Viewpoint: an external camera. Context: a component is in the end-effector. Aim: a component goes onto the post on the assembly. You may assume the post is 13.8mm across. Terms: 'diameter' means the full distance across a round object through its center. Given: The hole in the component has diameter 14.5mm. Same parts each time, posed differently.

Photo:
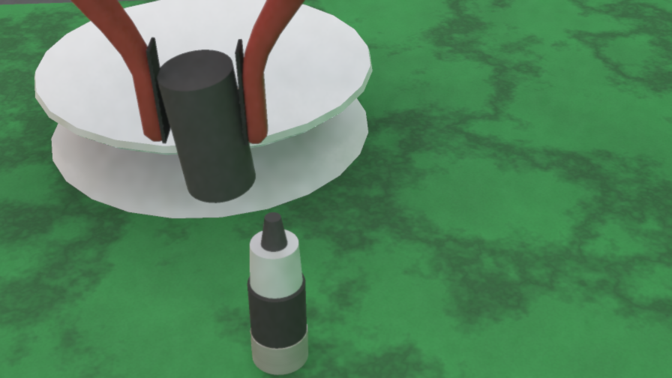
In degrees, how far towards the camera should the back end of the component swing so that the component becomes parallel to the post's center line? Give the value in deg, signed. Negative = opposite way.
-4
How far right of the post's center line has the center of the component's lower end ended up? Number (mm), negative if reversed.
-12
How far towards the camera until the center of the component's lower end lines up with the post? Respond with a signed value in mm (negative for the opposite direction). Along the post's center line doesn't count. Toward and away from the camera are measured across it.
3
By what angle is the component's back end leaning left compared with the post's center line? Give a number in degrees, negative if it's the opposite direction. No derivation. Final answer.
6
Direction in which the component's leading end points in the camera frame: [0.10, 0.76, 0.64]

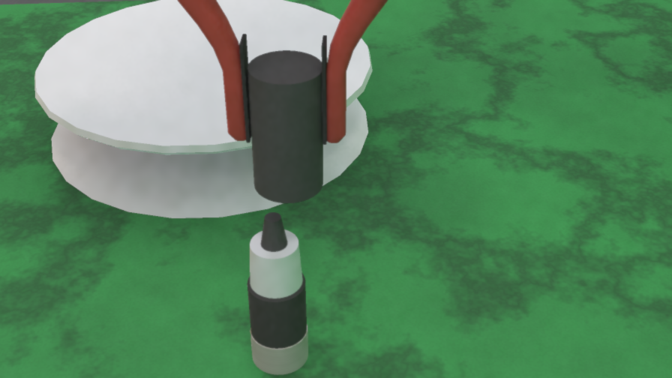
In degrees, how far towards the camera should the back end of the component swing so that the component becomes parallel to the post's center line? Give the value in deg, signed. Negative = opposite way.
0
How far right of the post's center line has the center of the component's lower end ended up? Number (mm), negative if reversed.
4
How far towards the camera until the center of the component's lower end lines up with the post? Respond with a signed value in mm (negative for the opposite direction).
2
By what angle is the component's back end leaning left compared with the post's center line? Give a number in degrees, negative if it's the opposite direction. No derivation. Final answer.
-1
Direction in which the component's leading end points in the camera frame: [-0.01, 0.82, 0.57]

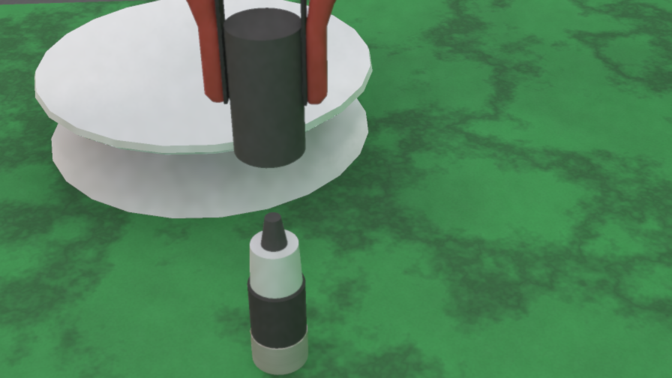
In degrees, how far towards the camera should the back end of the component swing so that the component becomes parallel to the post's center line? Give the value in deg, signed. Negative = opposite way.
0
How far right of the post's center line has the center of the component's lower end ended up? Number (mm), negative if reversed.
0
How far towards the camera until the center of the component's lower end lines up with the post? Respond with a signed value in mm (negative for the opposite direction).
0
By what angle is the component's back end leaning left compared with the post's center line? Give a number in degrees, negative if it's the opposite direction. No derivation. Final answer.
0
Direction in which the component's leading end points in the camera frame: [0.00, 0.82, 0.58]

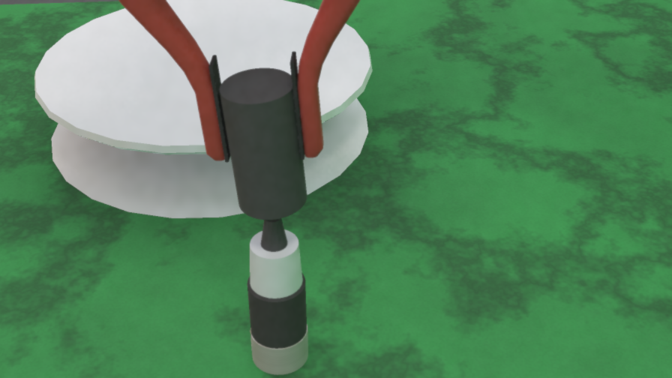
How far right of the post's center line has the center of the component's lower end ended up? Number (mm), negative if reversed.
0
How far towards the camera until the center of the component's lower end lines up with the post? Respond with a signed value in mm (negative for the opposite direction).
0
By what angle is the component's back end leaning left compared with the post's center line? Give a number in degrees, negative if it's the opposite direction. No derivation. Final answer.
4
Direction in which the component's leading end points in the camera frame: [0.07, 0.81, 0.58]

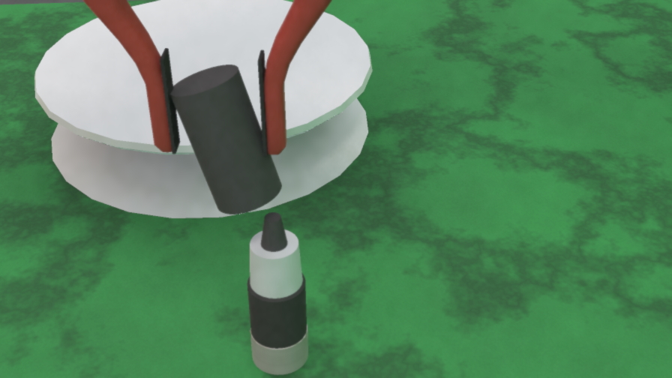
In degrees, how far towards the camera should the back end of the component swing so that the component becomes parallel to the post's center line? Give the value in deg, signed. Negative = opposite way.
10
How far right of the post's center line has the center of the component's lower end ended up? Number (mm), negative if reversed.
-5
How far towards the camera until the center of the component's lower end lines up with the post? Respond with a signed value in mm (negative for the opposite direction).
3
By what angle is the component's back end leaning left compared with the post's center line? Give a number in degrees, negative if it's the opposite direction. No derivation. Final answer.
16
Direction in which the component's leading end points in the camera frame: [0.29, 0.85, 0.44]
